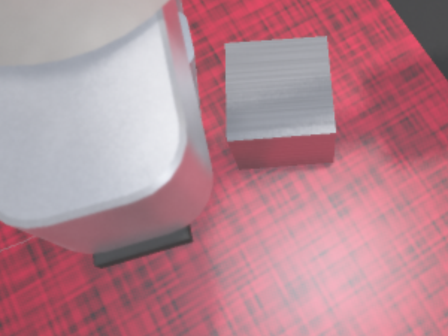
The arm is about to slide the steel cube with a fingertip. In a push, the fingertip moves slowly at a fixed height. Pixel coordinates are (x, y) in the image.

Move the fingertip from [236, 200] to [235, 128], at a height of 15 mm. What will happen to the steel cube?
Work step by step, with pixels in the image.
In the image, it goes mostly up.
The center of mass is at [281, 105]. Projected to the push's height, it's at [282, 110].
The push's line passes left of the center of mass.
Pushing up, left of the center of mass, turns it clockwise.
Answer: It slides, and turns clockwise by about 30° (seen from above).
